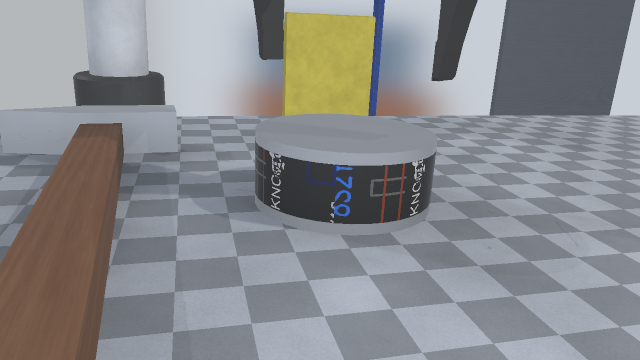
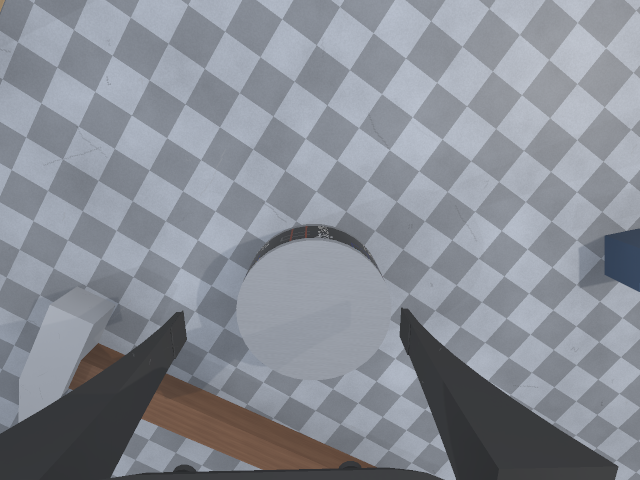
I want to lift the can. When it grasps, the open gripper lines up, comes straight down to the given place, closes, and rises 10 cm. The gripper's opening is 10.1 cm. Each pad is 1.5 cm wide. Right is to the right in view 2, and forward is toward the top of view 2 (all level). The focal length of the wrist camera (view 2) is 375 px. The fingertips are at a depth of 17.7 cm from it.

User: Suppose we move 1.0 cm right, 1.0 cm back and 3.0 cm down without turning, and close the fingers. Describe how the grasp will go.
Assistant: It's held firmly, and lifts cleanly.
